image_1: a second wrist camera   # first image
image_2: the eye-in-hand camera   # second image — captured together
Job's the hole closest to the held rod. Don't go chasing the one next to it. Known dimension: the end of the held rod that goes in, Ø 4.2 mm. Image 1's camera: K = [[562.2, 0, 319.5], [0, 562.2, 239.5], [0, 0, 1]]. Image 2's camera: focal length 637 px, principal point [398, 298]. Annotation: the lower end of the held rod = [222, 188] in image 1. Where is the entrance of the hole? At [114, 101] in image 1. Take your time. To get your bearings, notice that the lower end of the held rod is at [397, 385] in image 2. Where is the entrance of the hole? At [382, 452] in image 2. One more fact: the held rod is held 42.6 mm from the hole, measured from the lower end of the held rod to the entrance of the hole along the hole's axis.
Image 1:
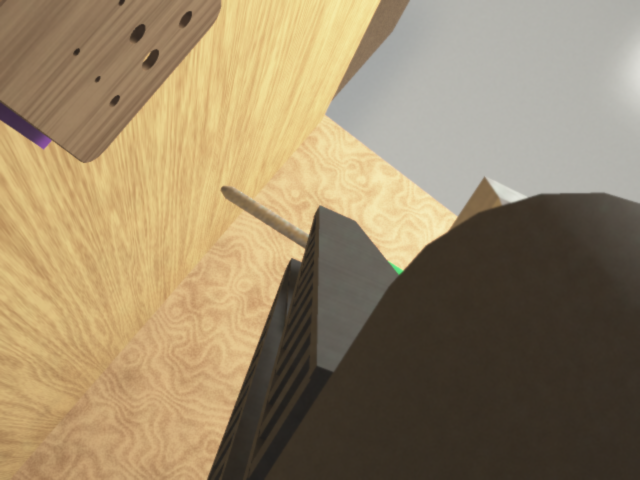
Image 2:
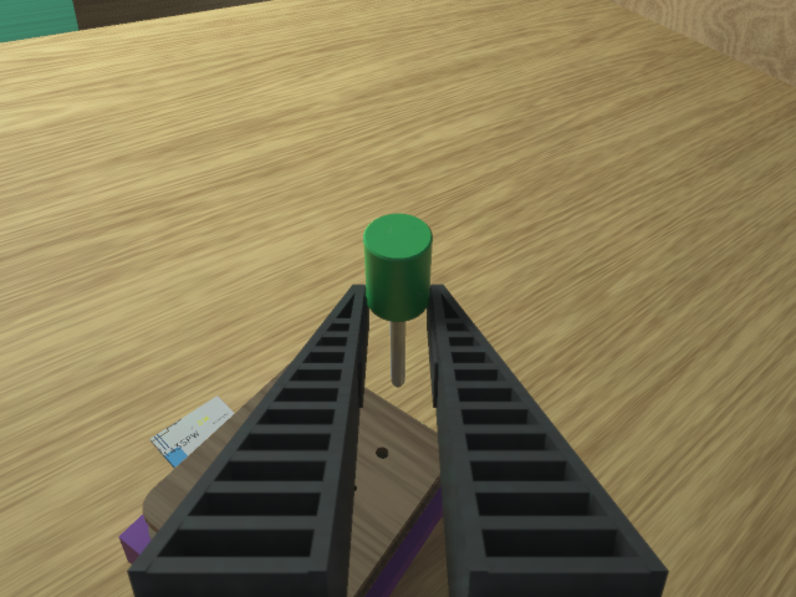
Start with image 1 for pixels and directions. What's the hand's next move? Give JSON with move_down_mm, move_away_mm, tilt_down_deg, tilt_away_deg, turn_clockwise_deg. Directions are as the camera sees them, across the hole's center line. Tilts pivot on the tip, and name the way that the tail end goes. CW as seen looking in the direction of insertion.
{"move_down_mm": -1.0, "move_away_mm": 2.8, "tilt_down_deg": 5, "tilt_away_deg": 7, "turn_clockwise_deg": 0}
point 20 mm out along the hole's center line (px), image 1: [166, 141]
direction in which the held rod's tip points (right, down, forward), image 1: [-0.84, -0.53, 0.12]
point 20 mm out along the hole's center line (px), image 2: [389, 420]
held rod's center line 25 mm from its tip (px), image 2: [397, 333]
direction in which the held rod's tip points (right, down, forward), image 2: [0.00, 0.66, 0.75]
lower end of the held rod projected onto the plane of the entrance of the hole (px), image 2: [381, 460]
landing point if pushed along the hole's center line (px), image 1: [109, 101]
